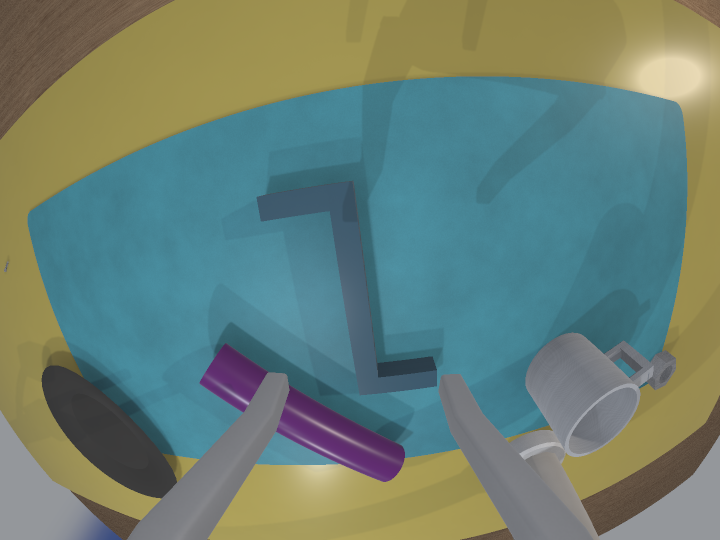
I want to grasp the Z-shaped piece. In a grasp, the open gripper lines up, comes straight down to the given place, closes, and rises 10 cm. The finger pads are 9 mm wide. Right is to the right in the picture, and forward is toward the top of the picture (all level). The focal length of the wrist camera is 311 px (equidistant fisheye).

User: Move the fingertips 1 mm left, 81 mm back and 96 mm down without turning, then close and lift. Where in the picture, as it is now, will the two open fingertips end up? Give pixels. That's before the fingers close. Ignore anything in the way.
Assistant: (325, 388) and (400, 388)

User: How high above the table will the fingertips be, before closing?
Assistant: 8 mm

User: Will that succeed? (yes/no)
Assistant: no
